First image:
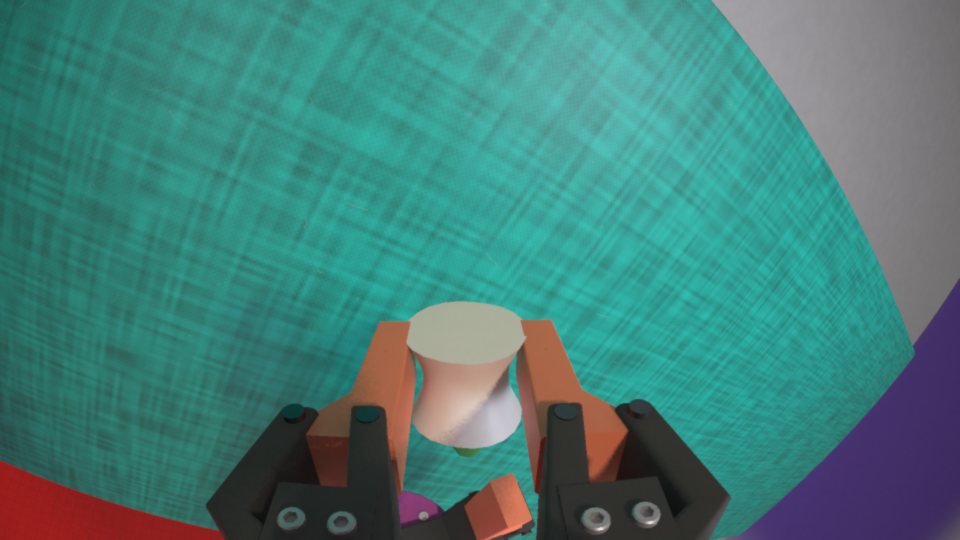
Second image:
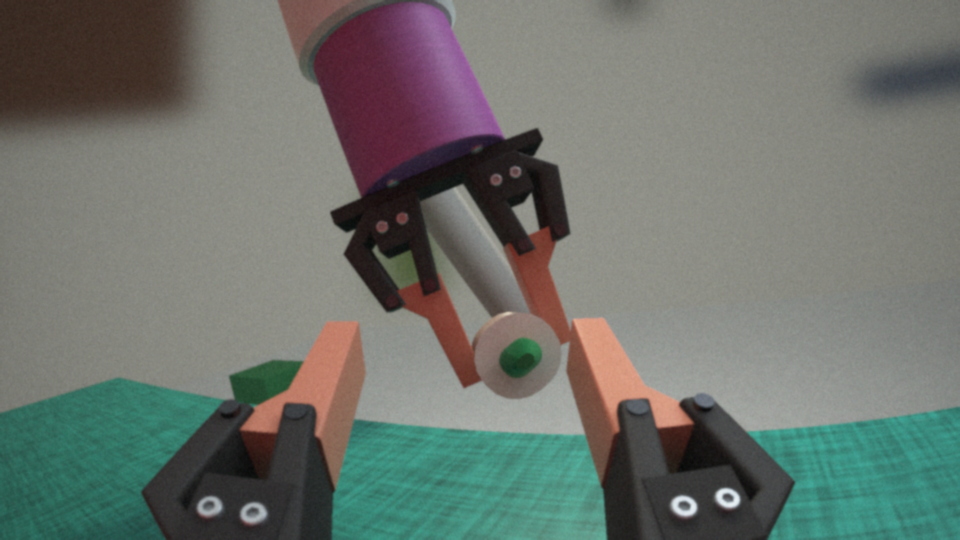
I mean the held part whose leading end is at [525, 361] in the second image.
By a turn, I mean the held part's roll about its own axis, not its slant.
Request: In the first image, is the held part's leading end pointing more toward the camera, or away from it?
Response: Away
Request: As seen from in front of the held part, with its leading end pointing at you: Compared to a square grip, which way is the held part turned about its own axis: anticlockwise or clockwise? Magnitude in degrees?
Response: Anticlockwise, 17°
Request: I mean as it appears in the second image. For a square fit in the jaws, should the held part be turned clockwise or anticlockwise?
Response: Clockwise
